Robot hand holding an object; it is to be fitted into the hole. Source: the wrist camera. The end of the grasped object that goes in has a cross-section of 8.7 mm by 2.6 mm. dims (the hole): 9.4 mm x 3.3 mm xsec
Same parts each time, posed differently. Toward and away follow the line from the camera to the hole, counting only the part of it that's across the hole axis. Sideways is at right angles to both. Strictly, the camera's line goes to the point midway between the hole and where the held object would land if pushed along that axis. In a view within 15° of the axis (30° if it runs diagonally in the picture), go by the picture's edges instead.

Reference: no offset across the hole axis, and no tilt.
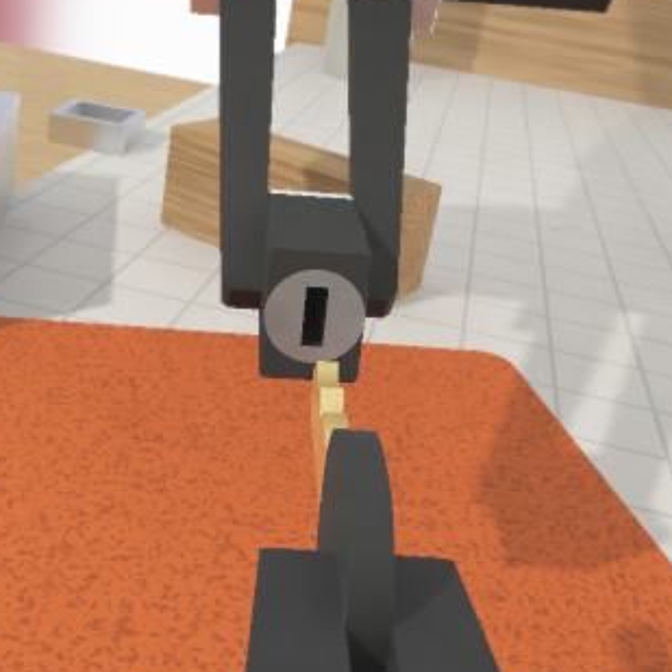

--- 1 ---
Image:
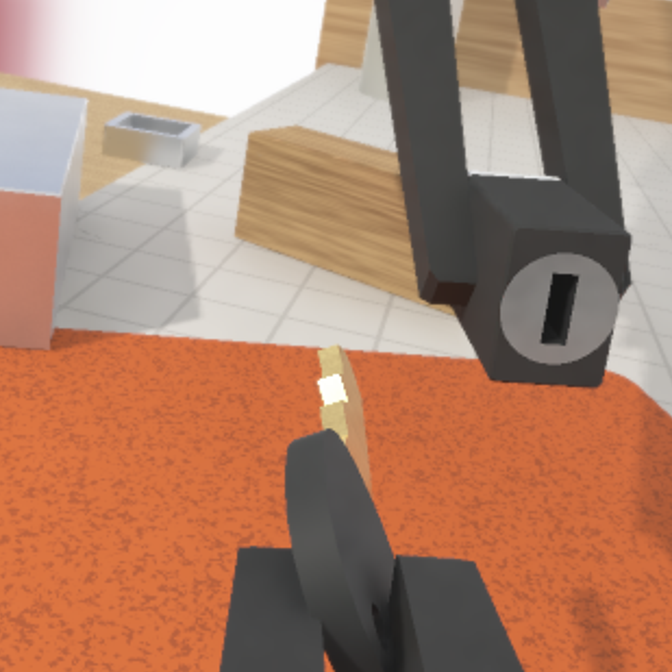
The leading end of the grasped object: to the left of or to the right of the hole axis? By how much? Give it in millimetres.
27.3 mm left
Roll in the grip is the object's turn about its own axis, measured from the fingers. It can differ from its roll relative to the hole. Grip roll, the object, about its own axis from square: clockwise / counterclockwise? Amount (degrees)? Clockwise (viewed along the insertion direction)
27° counterclockwise
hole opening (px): [559, 309]
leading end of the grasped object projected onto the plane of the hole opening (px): [337, 359]
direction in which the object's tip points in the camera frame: [0.03, -0.41, 0.91]
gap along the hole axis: 0.7 mm

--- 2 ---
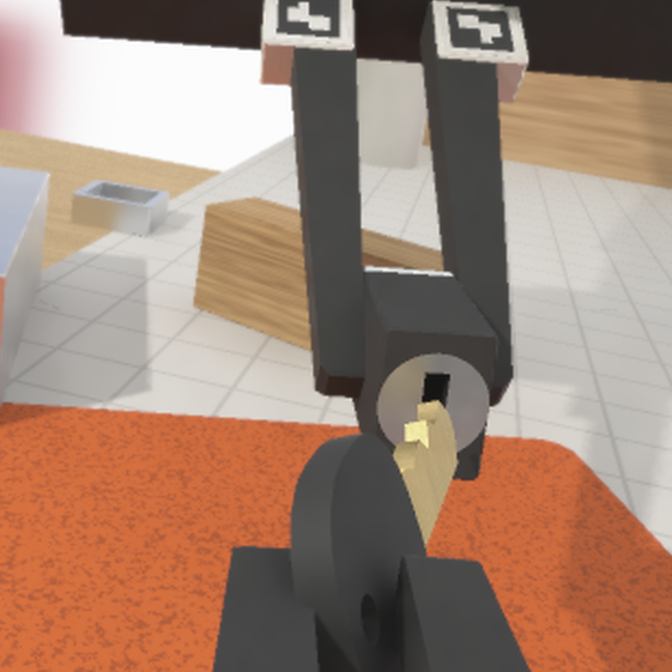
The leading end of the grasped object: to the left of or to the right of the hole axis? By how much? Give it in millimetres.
0.0 mm
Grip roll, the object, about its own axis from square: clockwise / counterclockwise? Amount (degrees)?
24° counterclockwise
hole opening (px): [433, 406]
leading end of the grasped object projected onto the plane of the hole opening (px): [433, 406]
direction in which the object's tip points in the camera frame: [0.33, -0.21, 0.92]
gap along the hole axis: 5.2 mm

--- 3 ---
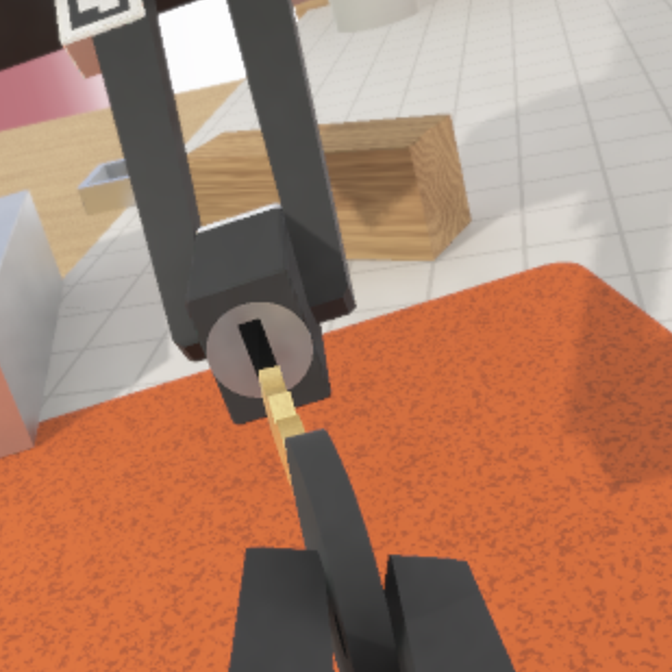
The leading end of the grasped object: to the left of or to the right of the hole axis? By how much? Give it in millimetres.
1.3 mm right
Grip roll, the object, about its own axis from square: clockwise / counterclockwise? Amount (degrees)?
15° counterclockwise
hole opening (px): [259, 350]
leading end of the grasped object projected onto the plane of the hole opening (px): [268, 342]
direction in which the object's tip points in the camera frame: [-0.16, -0.33, 0.93]
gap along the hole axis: 12.1 mm

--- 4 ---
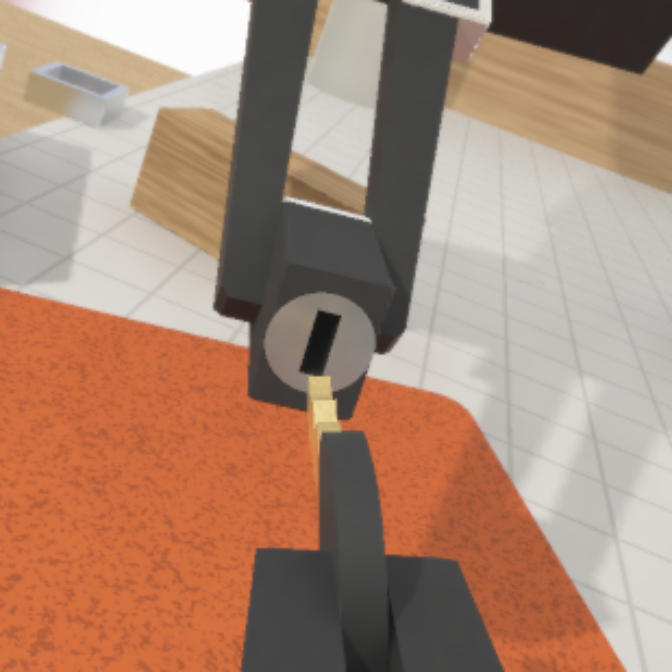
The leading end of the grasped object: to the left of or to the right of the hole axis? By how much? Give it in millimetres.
1.1 mm left
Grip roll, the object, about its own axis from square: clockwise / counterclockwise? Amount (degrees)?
5° counterclockwise
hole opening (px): [319, 344]
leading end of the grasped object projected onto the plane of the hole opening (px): [314, 368]
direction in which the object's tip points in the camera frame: [-0.02, -0.30, 0.95]
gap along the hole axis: 7.4 mm
